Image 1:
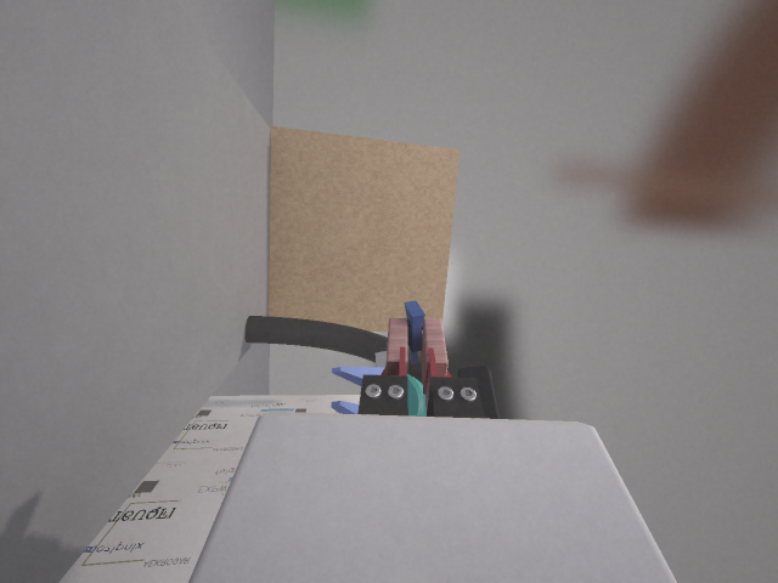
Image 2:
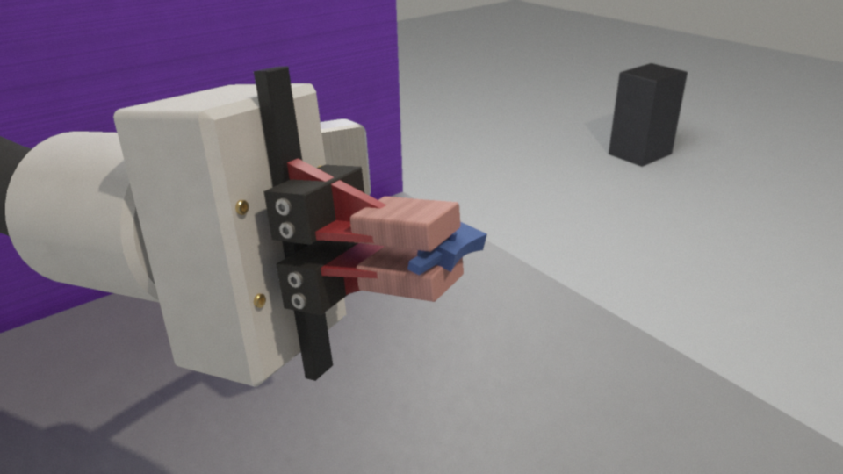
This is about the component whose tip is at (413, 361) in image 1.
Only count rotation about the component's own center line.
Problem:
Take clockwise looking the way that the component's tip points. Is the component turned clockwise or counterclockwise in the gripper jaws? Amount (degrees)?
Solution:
Counterclockwise, 17 degrees
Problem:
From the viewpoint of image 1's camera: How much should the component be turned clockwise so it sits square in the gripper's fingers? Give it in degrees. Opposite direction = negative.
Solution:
17
